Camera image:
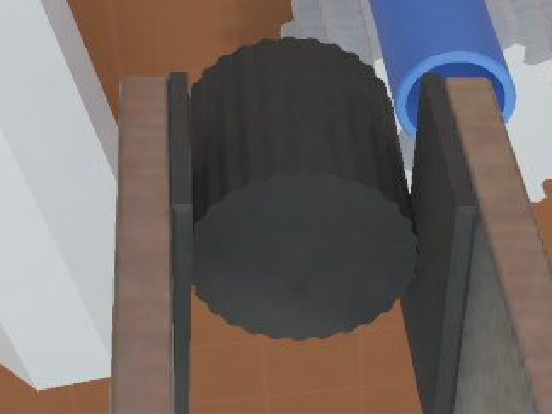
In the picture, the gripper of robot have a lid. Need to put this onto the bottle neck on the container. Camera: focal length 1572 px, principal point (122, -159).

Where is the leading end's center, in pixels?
(287, 119)
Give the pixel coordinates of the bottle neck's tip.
(455, 103)
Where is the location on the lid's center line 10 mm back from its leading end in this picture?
(296, 206)
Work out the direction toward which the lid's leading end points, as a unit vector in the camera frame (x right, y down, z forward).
[0.02, -0.52, 0.86]
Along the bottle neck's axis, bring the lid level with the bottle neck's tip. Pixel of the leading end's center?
(284, 94)
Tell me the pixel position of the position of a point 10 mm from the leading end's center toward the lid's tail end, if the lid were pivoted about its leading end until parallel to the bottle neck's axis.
(297, 198)
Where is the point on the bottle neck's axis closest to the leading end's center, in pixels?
(463, 128)
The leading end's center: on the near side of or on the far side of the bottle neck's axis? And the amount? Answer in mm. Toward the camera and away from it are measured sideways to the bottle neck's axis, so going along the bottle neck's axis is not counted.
near side, 4.1 mm
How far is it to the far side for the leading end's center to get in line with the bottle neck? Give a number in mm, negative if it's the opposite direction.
4.1
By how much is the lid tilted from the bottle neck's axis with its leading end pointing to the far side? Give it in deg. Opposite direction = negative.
-4
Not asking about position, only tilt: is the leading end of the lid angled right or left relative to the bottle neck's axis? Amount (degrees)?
right, 1 deg
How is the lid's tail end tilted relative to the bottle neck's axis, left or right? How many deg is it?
left, 1 deg
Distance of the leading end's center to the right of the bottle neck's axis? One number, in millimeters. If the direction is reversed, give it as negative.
-14.0
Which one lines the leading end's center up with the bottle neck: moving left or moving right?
right
